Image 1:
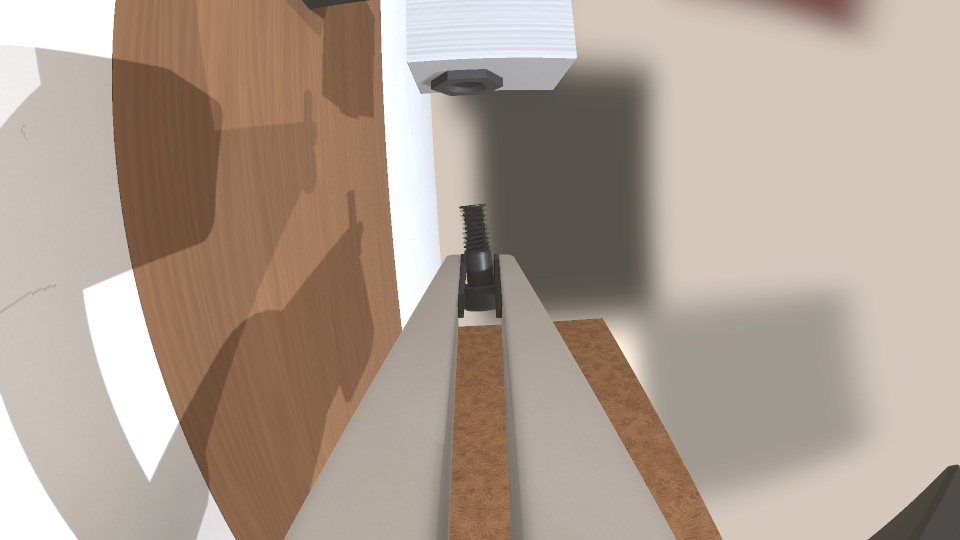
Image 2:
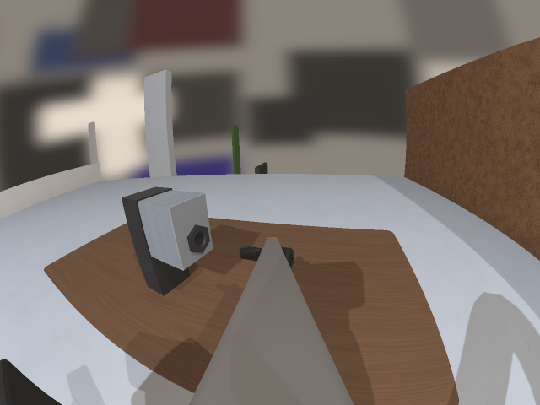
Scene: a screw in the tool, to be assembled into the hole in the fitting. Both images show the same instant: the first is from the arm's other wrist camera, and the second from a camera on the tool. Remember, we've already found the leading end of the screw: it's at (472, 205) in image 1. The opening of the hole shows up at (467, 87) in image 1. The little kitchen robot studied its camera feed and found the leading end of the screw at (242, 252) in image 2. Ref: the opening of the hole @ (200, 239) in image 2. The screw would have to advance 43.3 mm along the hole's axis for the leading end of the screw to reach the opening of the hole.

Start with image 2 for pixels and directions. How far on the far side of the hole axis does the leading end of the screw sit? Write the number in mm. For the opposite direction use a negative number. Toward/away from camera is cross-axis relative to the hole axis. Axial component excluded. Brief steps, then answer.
Image 2: leading end at (242, 252), hole at (200, 239)
Image 1: leading end at (472, 205), hole at (467, 87)
Let g be the gap along the axis, d the offset away from image 2's camera, and s the offset downward in image 2
s ≈ 1.4 mm
In image 2 it looks 31.5 mm out along the axis: 0.76 g + 0.65 d = 31.5
In image 1 it looks 41.0 mm out along the axis: 0.96 g + 0.22 d - 0.16 s = 41.0
Solving: g = 43.5 mm, d = -2.4 mm
=> -2.4
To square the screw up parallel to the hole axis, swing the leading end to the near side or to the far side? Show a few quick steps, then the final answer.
If it were straight, the screw would be seen about 61° from end-on
It's seen about 58° from end-on
Its back end leans 61 - 58 = 3° to the near side, so its leading end points to the far side
=> near side
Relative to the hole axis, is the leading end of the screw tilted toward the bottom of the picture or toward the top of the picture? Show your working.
Leading end at (242, 252)
30 mm back along its center line: (281, 258)
If it were straight, that would be at (281, 260)
The difference has a component of 1.9 px toward the top of the picture
At about 1.5 px/mm, that's 1.9 / 1.5 = 1.3 mm
Its back end leans asin(1.3 / 30) = 2° that way, so its leading end points toward the bottom of the picture
=> down
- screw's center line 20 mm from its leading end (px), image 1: (478, 261)
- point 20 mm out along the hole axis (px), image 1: (469, 140)
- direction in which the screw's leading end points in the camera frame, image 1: [-0.11, -0.99, -0.13]
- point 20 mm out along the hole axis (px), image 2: (219, 244)
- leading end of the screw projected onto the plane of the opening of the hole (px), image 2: (198, 240)
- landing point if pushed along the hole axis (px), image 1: (467, 85)
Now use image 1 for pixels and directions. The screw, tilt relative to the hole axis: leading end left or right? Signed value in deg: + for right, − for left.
-4
